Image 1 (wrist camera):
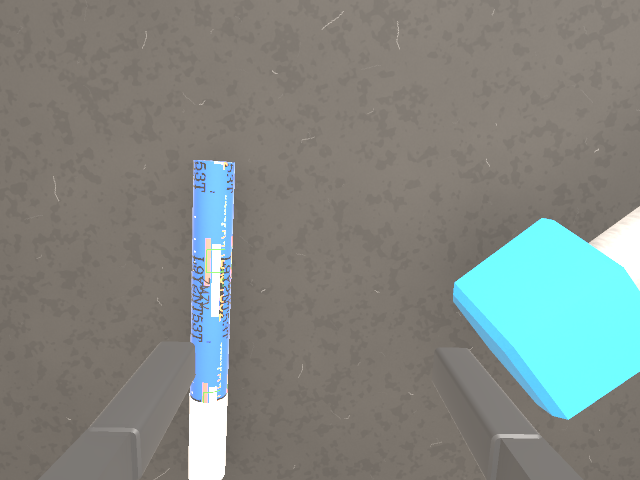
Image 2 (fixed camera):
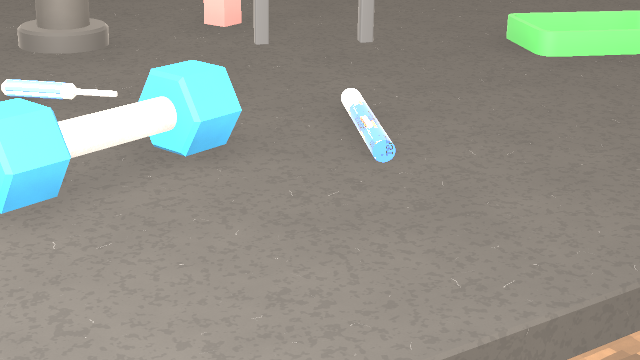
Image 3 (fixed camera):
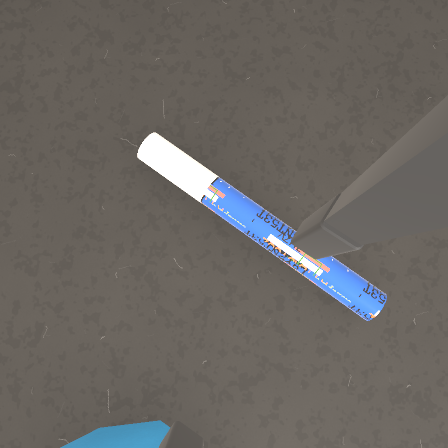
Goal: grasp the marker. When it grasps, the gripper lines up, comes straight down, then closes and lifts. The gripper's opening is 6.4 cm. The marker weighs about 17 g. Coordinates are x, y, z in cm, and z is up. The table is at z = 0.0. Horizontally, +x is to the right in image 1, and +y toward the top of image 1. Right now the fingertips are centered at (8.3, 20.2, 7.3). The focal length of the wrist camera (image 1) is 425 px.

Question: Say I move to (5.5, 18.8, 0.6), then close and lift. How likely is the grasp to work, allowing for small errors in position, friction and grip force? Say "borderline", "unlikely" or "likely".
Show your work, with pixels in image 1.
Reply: Open fingertips: (172, 321) and (322, 324)
Their height above the table: 0.6 cm
Way in: clear.
The fingers overlap it by 1.0 cm from their tips.
Width at the pads: 1.5 cm
Once gripped, the pads press on it head-on.
Weight: about 17 g
Center of mass: (210, 328), 0.2 cm horizontally from the middle of where it's gripped
The pads can hold that.
Answer: likely

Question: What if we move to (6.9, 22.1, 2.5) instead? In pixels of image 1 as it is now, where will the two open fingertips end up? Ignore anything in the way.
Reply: (190, 253) and (361, 257)

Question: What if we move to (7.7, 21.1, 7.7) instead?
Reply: (164, 338) and (413, 343)
